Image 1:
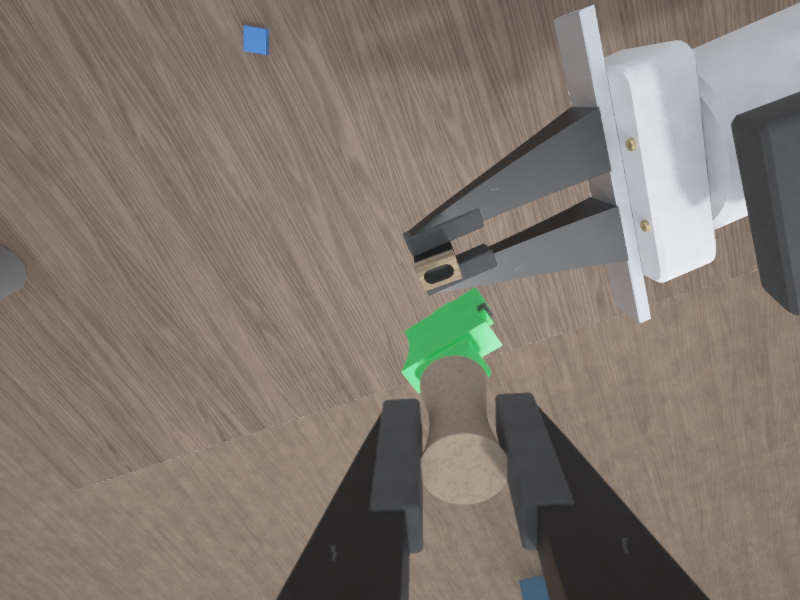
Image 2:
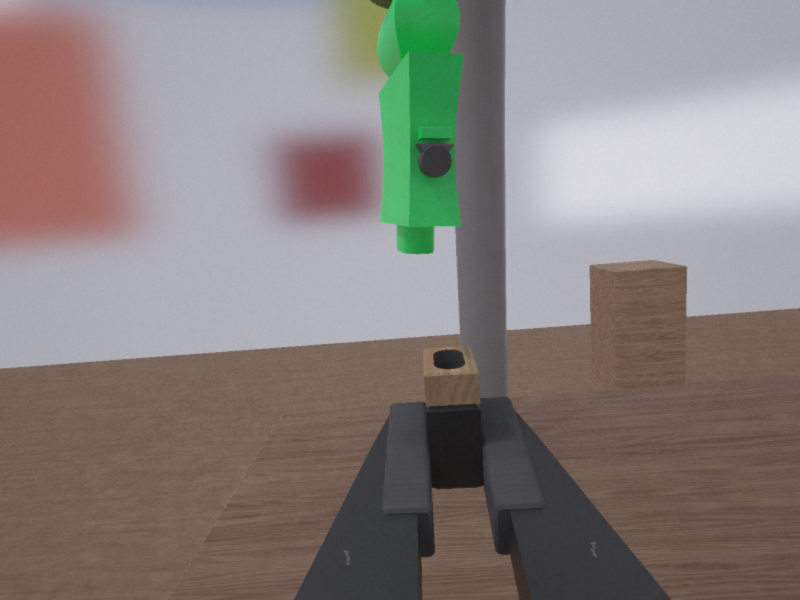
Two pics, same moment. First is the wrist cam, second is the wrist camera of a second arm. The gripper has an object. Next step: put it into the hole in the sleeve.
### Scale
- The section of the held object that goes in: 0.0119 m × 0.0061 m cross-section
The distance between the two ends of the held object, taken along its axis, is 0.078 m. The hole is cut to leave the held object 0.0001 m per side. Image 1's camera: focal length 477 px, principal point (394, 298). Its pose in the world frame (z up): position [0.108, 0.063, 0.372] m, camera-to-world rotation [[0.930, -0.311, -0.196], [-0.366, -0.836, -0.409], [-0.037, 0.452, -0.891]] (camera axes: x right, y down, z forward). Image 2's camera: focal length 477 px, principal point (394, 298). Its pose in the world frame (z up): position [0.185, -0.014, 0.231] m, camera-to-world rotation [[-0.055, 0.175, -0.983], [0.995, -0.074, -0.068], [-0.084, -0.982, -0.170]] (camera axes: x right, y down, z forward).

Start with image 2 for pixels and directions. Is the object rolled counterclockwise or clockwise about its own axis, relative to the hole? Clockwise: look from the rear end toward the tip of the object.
counterclockwise
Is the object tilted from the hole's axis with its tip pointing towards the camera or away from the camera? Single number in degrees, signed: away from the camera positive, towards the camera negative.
-1
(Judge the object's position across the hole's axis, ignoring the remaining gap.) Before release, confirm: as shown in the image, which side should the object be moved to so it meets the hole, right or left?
Right
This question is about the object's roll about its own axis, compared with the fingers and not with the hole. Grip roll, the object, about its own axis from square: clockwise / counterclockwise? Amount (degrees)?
counterclockwise, 30°
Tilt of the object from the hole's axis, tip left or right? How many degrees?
left, 4°
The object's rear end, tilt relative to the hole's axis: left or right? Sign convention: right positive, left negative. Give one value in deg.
4
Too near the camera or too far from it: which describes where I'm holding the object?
Too far from it.
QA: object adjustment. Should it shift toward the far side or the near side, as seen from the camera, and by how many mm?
Near side, 1.2 mm
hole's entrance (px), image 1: (438, 274)
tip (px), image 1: (445, 313)
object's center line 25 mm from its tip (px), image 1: (449, 346)
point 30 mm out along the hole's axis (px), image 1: (446, 309)
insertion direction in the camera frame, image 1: [0.00, -0.44, 0.90]
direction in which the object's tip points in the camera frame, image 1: [0.05, -0.38, 0.92]
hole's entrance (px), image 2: (448, 358)
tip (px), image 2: (414, 251)
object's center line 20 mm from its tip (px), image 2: (414, 147)
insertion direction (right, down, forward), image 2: [0.08, 0.97, 0.21]
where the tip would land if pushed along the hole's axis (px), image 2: (422, 358)
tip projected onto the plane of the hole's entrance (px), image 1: (440, 286)
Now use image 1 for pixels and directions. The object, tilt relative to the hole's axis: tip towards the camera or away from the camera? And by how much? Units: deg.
away, 4°
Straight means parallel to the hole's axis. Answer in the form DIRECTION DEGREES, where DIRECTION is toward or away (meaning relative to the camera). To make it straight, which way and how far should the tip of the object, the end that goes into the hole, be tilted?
toward 4
